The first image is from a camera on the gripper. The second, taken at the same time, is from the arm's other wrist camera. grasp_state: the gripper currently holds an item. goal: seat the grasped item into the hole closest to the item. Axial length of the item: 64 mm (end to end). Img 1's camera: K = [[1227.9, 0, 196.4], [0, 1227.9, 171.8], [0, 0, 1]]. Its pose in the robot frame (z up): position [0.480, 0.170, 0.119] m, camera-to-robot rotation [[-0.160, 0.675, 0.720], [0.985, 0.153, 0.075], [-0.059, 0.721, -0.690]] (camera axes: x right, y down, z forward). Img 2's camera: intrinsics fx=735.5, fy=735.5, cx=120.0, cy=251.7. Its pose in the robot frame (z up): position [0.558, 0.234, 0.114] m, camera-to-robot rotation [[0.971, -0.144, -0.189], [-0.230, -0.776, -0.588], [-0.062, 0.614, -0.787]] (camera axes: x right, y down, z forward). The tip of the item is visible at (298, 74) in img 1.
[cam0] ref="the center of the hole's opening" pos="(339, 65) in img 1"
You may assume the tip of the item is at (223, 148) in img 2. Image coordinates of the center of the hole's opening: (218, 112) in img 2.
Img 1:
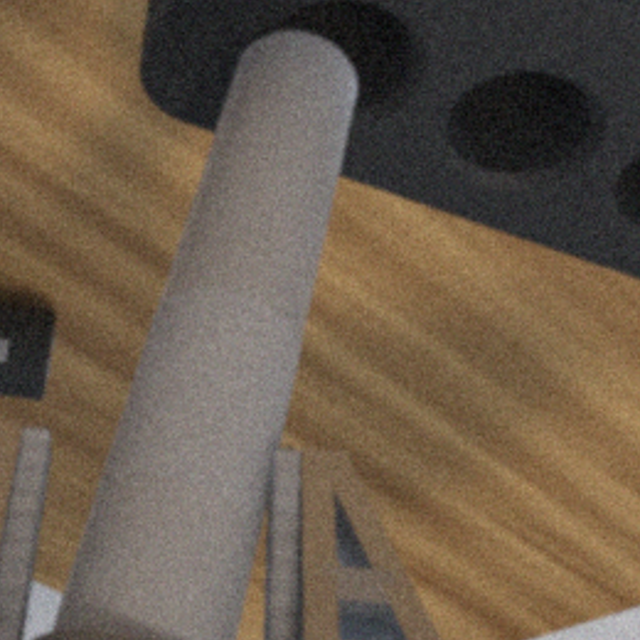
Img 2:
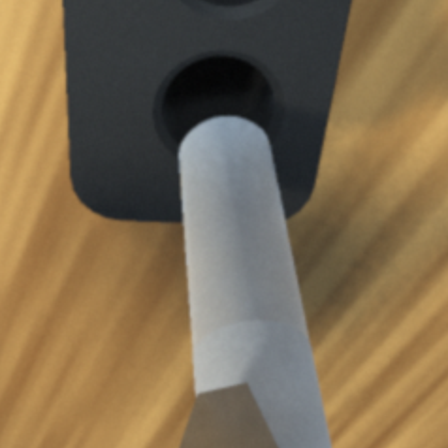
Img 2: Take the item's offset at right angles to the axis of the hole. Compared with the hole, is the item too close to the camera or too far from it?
Too far
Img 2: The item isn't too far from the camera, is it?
Yes, it is.
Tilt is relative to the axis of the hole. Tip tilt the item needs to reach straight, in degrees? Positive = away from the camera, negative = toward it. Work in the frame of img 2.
+10°
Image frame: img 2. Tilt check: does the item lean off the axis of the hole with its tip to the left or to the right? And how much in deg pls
left, 1 deg
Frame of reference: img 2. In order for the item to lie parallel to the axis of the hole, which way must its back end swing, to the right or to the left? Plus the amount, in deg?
left, 1 deg
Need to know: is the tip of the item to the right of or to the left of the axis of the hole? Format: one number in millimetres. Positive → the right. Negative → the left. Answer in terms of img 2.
0
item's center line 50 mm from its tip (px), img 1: (165, 558)
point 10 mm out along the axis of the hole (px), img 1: (341, 139)
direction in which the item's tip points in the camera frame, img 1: [0.23, -0.69, 0.68]
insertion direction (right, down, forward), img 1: [0.06, -0.72, 0.69]
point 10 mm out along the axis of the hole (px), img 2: (221, 153)
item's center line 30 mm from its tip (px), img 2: (250, 343)
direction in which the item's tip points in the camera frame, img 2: [0.01, -0.74, 0.68]
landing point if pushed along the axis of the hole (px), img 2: (222, 140)
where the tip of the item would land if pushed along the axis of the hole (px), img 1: (298, 58)
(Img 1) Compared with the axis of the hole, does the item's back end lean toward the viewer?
yes
